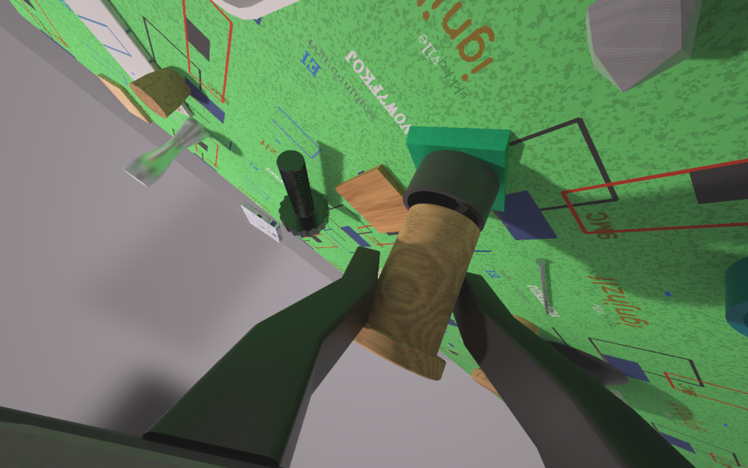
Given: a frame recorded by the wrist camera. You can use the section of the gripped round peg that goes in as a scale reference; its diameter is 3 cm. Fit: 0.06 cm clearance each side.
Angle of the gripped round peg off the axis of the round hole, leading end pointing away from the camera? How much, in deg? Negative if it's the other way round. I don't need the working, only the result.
-2

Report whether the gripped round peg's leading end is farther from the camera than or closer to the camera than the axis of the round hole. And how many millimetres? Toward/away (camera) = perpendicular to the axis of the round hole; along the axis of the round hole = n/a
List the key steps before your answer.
Leading end at (442, 223), round hole at (440, 213)
Gap along the axis ≈ 4.1 mm
Pushed straight in, it lands at (446, 215)
Its miss has a component of 0.7 px closer to the camera
Scale that way ≈ 1.07 px/mm
Offset = 0.7 / 1.07 = 0.7 mm
So: closer, 0.7 mm

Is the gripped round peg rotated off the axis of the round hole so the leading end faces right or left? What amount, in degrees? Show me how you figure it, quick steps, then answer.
Leading end at (442, 223)
50 mm back along its center line: (395, 341)
If it were straight, that would be at (389, 339)
The difference has a component of 5.8 px right
At about 2.83 px/mm, that's 5.8 / 2.83 = 2.0 mm
Its back end leans asin(2.0 / 50) = 2° that way, so its leading end points left
So: left, 2 degrees
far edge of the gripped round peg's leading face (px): (437, 234)
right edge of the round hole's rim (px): (476, 228)
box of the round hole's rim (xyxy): [407, 191, 478, 233]
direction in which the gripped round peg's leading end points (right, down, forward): [0.42, -0.87, 0.26]
